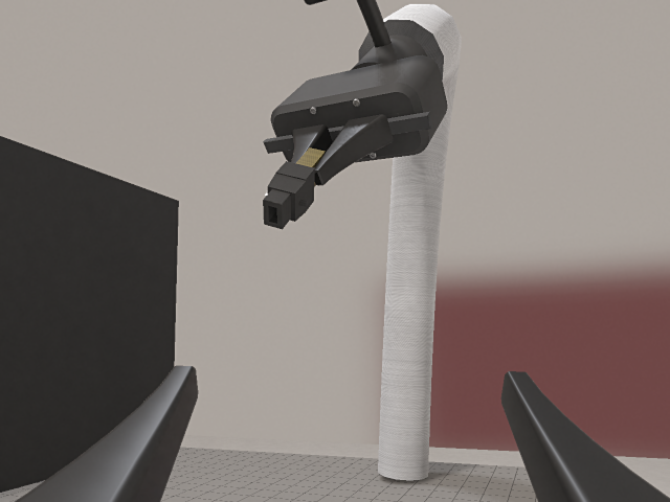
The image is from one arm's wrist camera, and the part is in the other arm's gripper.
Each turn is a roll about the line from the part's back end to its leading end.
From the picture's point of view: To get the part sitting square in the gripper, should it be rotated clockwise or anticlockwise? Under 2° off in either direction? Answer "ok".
Anticlockwise
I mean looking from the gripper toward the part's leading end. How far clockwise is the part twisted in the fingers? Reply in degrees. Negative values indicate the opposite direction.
-22
